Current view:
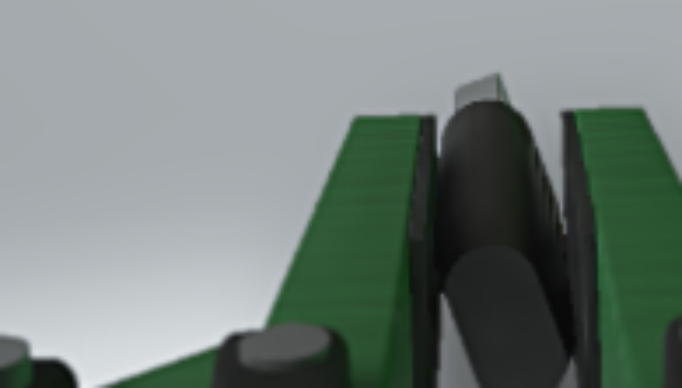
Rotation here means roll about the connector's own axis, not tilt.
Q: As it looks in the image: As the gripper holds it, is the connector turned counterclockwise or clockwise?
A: counterclockwise

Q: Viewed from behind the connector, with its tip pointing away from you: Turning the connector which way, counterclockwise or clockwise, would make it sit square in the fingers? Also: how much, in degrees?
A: clockwise, 18.5 degrees
